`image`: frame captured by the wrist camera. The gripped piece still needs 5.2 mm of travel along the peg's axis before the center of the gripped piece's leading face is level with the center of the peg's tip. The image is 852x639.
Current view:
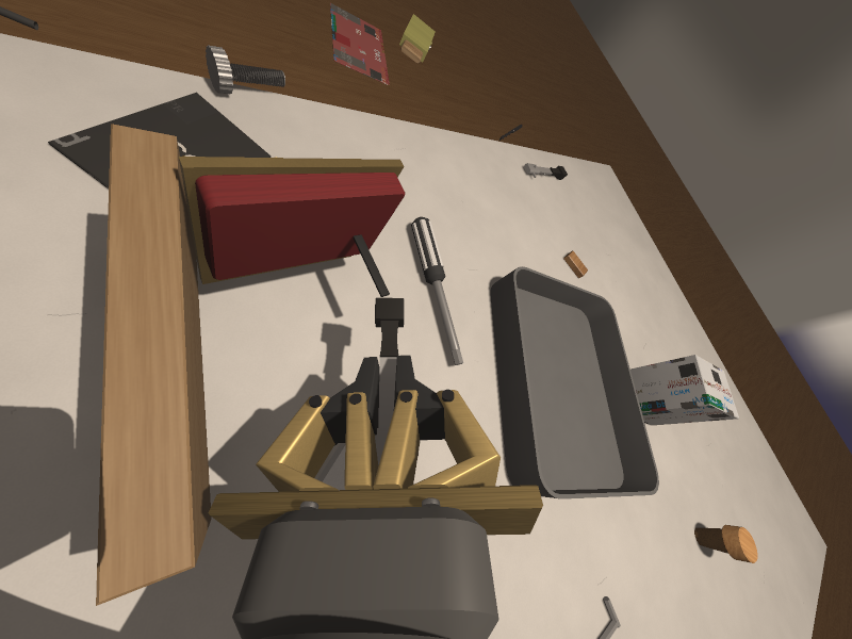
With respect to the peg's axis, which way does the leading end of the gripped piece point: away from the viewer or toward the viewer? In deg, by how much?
18° away
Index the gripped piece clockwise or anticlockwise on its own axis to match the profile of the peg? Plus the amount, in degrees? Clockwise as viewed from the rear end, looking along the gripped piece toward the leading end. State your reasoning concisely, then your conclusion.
Across its leading end, its midline runs from (375, 302) to (403, 302)
Matched to the peg, that would run from (376, 299) to (402, 305)
So it's rolled about 23° anticlockwise
Final answer: 23° clockwise
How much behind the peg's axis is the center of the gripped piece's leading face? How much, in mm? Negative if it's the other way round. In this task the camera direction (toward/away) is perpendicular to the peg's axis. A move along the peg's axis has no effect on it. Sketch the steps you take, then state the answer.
Leading end at (389, 302), peg at (385, 295)
Gap along the axis ≈ 5.2 mm
Pushed straight on, it lands at (385, 293)
Its miss has a component of 2.6 px toward the viewer
Scale that way ≈ 0.51 px/mm
Offset = 2.6 / 0.51 = 5.1 mm
Final answer: -5.1
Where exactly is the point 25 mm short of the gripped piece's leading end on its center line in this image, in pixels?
(389, 351)
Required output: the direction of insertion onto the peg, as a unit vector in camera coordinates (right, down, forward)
[-0.43, -0.89, 0.14]
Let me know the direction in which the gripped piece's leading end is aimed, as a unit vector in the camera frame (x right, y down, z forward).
[-0.03, -0.91, 0.42]
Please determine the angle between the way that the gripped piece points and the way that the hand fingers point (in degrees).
25
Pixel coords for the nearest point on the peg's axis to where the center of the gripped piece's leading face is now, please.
(389, 305)
